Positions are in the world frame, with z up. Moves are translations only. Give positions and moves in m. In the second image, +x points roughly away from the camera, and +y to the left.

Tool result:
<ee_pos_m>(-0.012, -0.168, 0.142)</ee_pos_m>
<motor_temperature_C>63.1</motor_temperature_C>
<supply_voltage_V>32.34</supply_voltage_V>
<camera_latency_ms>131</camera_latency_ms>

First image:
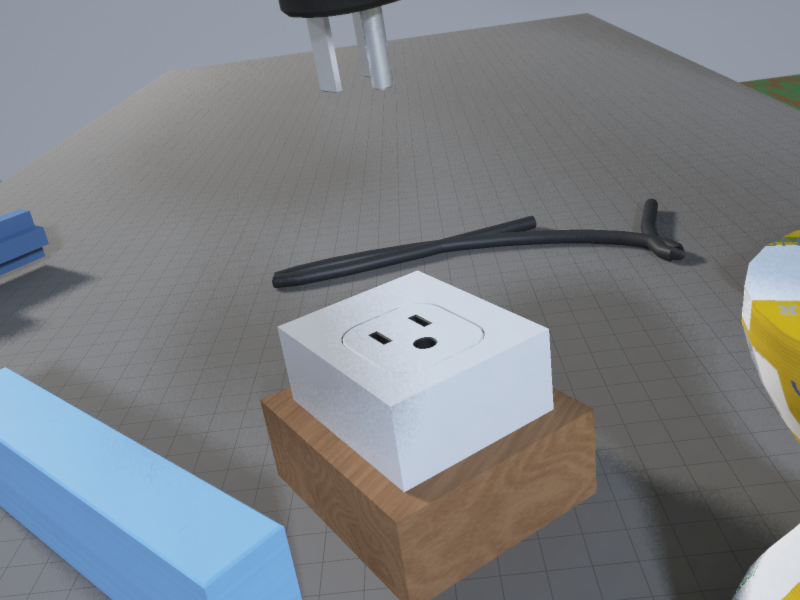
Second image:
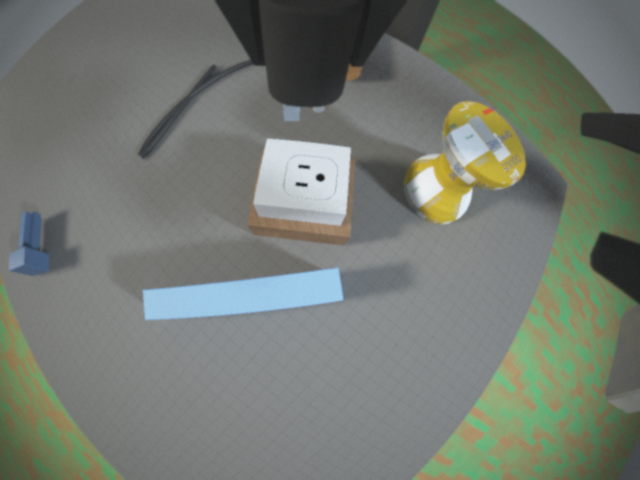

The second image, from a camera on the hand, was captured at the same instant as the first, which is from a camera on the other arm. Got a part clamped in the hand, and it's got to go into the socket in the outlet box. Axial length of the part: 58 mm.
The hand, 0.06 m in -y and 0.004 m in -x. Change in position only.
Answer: (-0.004, -0.060, 0.000)

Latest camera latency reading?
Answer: 131 ms

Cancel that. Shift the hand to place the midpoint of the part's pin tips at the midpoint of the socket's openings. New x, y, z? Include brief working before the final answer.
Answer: Now at (-0.012, -0.168, 0.142)
Move by (0.000, -0.005, -0.063)
x: -0.012 + 0.000 = -0.012
y: -0.168 - 0.005 = -0.173
z: 0.142 - 0.063 = 0.079
Answer: (-0.012, -0.173, 0.079)
